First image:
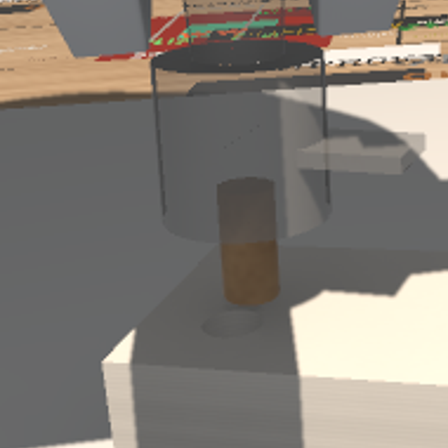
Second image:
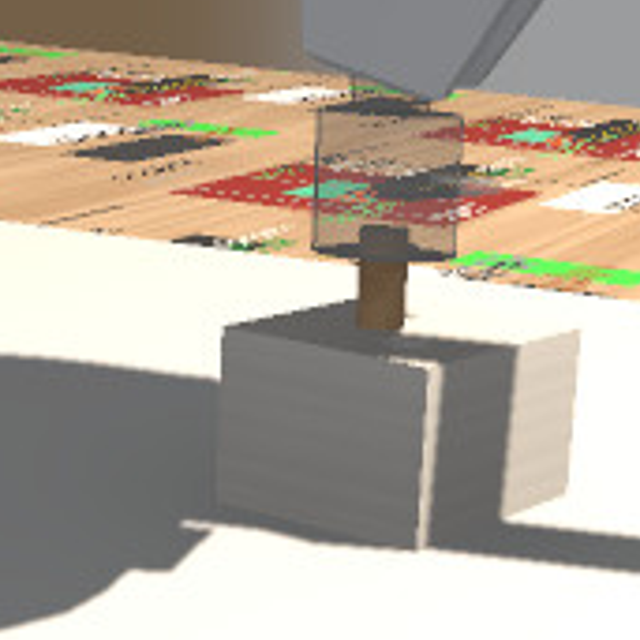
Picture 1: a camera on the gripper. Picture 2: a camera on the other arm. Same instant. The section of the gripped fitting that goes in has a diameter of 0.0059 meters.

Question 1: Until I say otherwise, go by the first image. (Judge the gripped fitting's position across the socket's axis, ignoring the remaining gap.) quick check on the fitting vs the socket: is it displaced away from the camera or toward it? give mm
away from the camera, 3.9 mm
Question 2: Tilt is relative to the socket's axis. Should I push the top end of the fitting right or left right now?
Left
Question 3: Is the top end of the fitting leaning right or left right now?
Right
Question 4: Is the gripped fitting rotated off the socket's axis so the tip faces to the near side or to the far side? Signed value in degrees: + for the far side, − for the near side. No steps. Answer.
-1
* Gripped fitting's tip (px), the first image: [251, 294]
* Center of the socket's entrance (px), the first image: [232, 323]
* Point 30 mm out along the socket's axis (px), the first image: [200, 33]
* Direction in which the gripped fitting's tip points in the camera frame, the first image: [0.04, 0.98, 0.21]
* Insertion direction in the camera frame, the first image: [0.08, 0.97, 0.23]
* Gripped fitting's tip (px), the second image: [380, 326]
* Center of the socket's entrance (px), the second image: [407, 342]
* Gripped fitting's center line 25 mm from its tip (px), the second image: [390, 115]
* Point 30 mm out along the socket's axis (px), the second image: [423, 86]
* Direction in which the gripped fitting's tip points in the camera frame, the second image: [-0.06, 0.96, 0.28]
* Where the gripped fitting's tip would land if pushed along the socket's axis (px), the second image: [379, 336]
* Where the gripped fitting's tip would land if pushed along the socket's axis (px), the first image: [253, 305]
